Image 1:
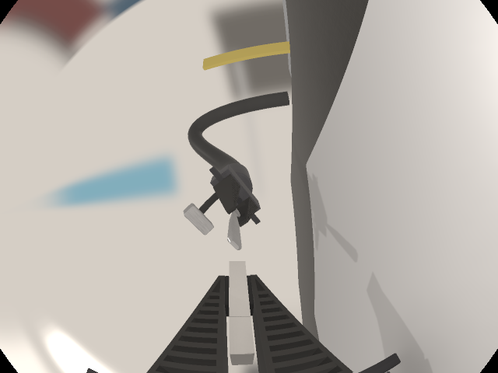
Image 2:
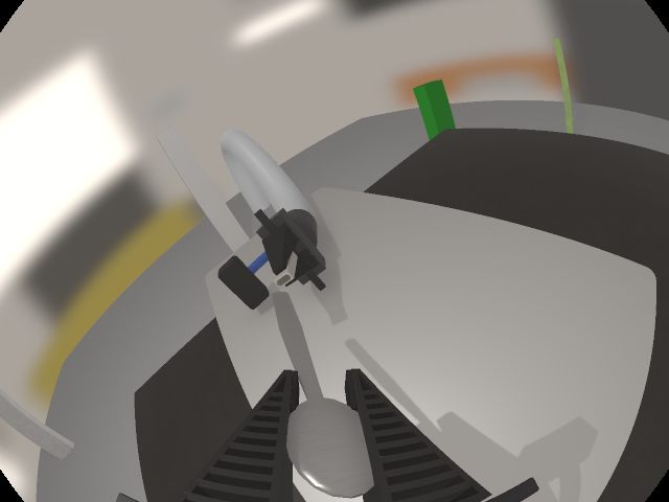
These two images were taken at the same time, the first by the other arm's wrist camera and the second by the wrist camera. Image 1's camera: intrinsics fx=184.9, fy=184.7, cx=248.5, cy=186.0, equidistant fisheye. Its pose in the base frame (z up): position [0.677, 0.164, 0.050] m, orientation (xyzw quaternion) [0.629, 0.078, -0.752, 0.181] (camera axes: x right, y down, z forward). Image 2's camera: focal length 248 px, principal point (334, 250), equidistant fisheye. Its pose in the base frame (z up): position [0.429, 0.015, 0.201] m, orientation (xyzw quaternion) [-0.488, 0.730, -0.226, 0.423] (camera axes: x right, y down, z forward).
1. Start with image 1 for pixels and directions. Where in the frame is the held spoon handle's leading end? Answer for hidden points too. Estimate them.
(234, 245)
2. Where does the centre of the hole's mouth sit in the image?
(237, 271)
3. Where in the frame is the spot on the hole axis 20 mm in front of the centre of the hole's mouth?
(236, 249)
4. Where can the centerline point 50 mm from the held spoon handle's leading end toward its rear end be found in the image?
(234, 226)
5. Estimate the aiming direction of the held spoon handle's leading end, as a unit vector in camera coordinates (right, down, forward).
[0.08, 0.05, -1.00]
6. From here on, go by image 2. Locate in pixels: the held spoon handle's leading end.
(280, 293)
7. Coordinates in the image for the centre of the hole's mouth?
(283, 280)
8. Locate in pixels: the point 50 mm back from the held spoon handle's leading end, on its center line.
(288, 320)
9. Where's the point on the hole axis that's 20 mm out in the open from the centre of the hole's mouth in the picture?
(280, 291)
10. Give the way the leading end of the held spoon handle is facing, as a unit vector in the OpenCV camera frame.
[-0.30, -0.16, 0.94]
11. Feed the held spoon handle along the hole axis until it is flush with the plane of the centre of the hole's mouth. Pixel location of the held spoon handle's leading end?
(283, 278)
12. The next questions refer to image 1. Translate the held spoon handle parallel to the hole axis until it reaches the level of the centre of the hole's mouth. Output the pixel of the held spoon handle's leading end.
(235, 272)
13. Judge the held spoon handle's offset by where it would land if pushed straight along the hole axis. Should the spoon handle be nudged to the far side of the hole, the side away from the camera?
No
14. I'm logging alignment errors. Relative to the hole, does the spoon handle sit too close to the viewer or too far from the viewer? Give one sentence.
It sits too far from the viewer.
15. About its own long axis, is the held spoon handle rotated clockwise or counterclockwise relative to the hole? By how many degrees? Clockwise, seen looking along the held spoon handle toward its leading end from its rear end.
Clockwise, 42°
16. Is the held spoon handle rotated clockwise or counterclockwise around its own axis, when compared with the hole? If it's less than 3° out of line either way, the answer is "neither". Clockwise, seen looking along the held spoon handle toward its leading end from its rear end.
Clockwise
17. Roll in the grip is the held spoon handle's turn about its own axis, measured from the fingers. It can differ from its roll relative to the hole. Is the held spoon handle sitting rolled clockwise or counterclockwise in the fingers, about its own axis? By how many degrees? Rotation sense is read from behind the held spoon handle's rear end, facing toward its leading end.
Clockwise, 2°
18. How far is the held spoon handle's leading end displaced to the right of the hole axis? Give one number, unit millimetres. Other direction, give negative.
-1.3
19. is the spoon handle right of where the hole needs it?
no
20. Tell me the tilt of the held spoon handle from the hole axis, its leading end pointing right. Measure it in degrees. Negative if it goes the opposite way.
0
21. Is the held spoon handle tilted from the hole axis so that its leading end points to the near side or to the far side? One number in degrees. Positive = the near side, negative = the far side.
17
